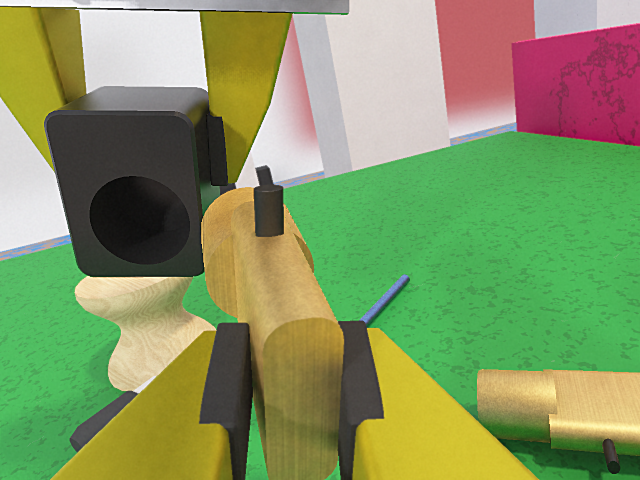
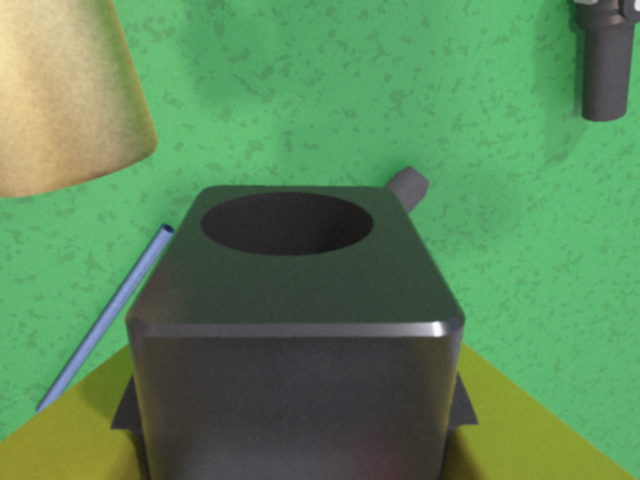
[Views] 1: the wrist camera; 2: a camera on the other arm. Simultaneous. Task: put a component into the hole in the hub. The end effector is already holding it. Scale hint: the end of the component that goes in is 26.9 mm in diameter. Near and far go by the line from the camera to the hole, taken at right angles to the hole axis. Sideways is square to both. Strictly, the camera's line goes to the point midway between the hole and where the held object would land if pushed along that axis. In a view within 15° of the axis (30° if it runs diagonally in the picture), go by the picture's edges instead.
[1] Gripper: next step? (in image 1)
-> Tilt the component's rear end 10° left and 6° farther from the camera, pivoting on its tip. Move the component 29.8 mm left and 16.7 mm farther from the camera. Then guide it straight in.
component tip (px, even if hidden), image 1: [246, 228]
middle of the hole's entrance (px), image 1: [140, 222]
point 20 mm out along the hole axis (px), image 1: [120, 253]
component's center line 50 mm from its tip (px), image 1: [277, 326]
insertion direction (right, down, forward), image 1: [-0.05, -0.46, 0.89]
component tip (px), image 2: [78, 167]
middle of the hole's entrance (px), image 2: [288, 218]
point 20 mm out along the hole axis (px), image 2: [287, 104]
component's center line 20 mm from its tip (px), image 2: [24, 36]
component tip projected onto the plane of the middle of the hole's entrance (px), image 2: [88, 222]
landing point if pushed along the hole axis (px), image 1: [249, 214]
